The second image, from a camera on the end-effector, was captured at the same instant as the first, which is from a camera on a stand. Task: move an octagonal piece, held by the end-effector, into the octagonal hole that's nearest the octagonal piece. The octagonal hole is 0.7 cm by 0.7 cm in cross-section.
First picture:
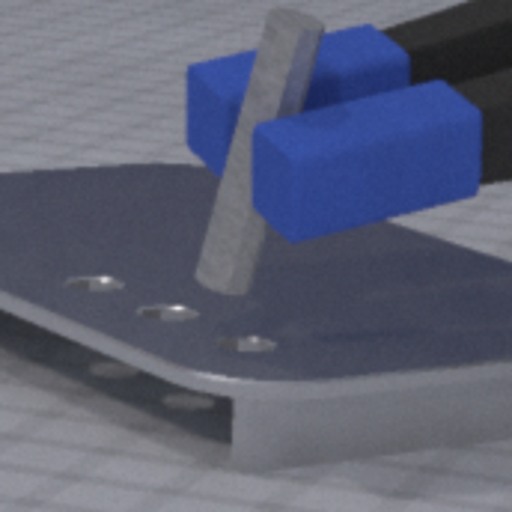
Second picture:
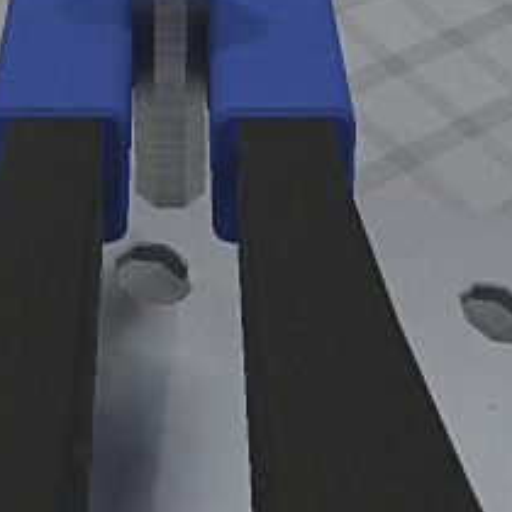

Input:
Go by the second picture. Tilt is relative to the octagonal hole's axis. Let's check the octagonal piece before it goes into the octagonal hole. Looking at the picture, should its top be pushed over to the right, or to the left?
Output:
Right
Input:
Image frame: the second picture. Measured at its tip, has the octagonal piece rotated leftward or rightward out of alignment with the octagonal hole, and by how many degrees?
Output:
Rightward, 12°
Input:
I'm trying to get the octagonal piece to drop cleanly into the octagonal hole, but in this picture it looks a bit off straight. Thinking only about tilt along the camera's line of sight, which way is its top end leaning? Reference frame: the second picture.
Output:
Toward the camera
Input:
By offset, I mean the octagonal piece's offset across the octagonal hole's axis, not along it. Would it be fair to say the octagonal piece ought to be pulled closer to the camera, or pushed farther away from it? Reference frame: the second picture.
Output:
pulled
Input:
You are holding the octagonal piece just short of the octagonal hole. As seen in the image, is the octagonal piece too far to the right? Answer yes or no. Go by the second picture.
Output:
No
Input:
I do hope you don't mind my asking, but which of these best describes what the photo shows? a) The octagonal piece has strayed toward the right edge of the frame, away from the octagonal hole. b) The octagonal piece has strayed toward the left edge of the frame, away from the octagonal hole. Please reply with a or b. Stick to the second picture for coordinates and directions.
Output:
b
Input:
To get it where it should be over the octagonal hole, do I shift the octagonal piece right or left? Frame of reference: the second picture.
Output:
right
